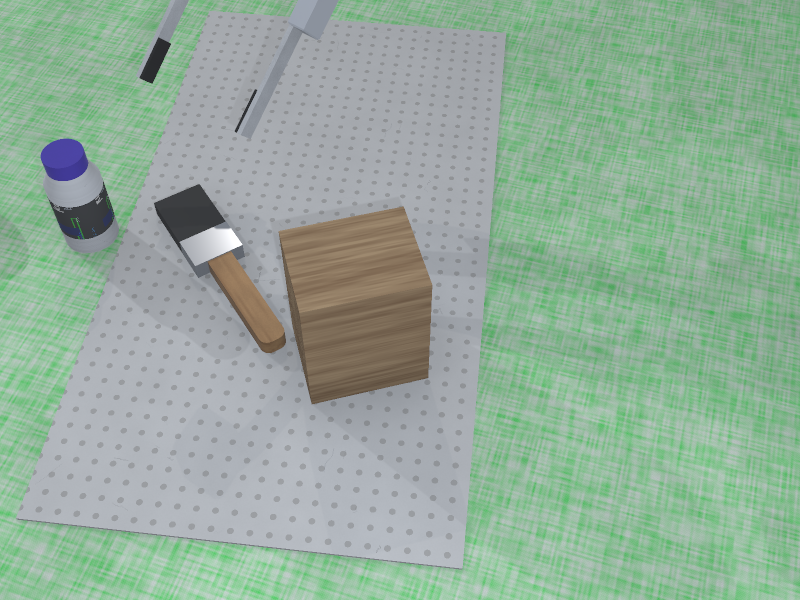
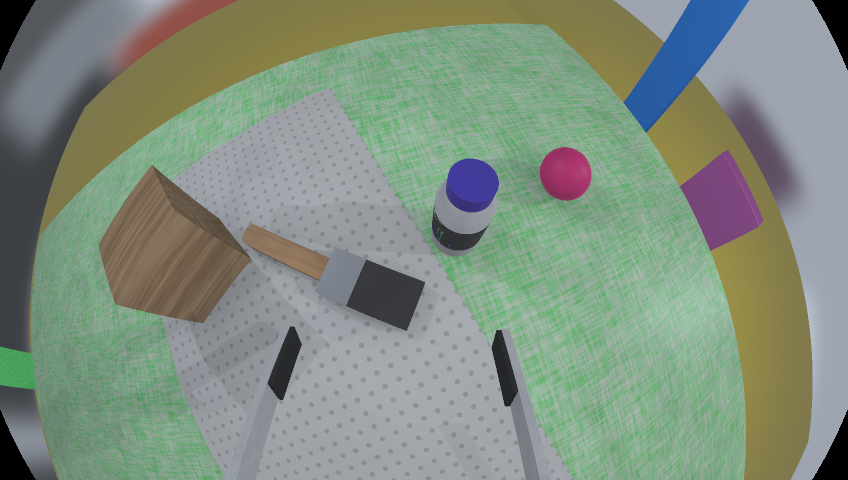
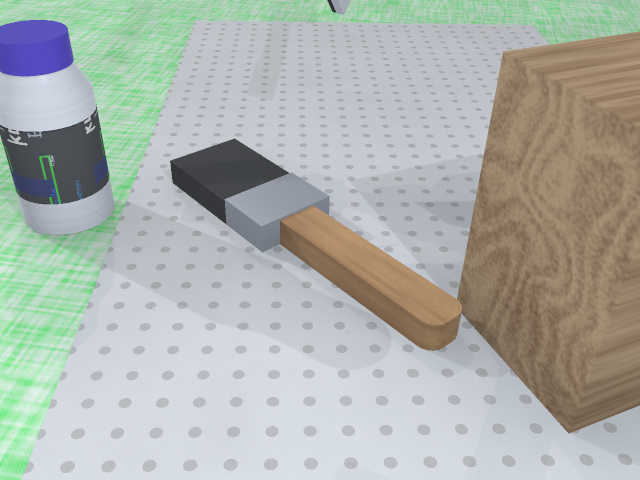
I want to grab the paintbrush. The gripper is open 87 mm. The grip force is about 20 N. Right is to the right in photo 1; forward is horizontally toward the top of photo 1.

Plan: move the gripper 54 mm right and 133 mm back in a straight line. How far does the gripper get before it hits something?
About 99 mm
